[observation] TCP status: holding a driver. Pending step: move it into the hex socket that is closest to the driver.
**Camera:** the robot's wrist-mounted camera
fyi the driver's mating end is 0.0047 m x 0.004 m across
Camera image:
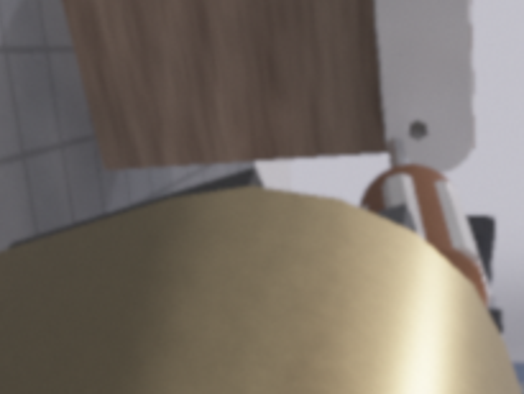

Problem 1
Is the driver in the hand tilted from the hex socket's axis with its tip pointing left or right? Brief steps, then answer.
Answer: Tip at (395, 144)
30 mm back along its center line: (406, 195)
If it were straight, that would be at (392, 195)
The difference has a component of 13.1 px right
At about 4.48 px/mm, that's 13.1 / 4.48 = 2.9 mm
Its rear end leans asin(2.9 / 30) = 6° that way, so its tip points left
Final answer: Left

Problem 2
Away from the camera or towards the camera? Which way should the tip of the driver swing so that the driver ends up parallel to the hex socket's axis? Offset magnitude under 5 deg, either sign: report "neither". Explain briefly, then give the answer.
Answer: If it were straight, the driver would be seen about 22° from end-on
It's seen about 22° from end-on
Its rear end leans 22 - 22 = 0°
Final answer: neither

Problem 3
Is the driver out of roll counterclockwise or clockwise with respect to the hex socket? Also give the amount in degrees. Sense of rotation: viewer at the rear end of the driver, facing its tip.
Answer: Can't tell exactly from this view: somewhere between 6 deg clockwise and 28 deg counterclockwise. I'd look again from closer, or from another side.
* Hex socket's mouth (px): (417, 130)
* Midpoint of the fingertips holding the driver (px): (423, 284)
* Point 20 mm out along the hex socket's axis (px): (418, 161)
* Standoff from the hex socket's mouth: 4.0 mm
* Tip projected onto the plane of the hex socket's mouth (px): (395, 138)
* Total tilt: 6 deg
